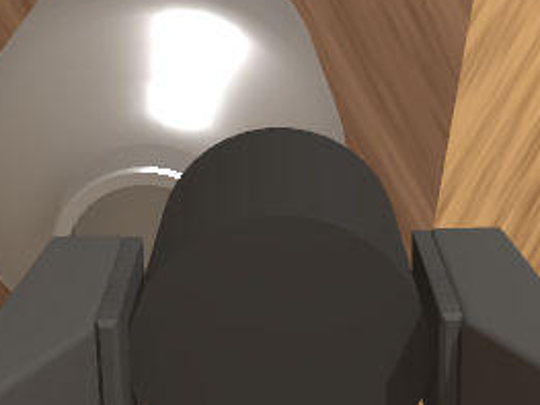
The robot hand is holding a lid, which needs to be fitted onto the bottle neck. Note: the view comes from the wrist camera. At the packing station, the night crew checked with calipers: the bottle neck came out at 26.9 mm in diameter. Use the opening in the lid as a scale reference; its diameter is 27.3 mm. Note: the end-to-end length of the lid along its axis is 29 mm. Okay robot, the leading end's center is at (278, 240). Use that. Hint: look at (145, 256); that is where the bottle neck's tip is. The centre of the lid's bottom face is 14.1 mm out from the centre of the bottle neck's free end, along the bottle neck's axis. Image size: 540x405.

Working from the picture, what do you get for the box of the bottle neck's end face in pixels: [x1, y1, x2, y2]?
[53, 172, 235, 336]
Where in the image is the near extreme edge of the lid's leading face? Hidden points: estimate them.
(281, 126)
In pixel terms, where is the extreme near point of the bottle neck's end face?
(143, 172)
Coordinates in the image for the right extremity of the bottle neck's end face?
(235, 255)
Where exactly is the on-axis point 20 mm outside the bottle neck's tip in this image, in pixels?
(135, 331)
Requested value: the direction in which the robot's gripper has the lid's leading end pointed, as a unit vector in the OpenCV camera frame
[0.00, -0.22, 0.97]
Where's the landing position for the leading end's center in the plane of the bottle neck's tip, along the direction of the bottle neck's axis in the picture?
(272, 195)
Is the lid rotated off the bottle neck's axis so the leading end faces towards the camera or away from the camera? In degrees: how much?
away, 3 deg
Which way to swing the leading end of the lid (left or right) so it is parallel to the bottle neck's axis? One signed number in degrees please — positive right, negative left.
-4
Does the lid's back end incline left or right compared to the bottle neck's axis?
left
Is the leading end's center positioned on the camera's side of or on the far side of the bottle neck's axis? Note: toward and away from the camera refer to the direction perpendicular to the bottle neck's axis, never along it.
camera's side
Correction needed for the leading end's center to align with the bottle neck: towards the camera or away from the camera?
away
